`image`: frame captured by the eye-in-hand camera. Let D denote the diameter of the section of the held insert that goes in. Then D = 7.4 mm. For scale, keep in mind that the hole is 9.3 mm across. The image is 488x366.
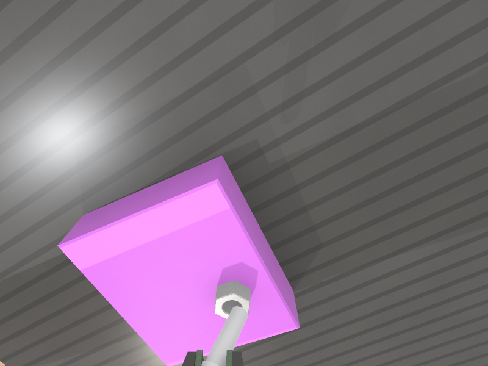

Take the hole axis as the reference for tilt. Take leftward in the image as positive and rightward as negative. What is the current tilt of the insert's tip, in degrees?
-21°
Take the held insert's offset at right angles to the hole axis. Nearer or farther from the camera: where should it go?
farther
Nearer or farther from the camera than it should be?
nearer
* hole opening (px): (232, 307)
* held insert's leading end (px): (239, 312)
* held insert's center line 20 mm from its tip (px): (220, 354)
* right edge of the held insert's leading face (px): (247, 315)
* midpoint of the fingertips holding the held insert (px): (215, 362)
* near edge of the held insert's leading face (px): (240, 306)
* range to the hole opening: 16.0 cm
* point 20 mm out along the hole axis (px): (230, 346)
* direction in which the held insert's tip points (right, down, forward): [0.36, -0.42, 0.83]
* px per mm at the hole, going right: 2.1
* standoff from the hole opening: 1.22 cm
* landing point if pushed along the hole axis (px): (240, 291)
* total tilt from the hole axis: 21°
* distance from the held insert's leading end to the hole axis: 1.16 cm
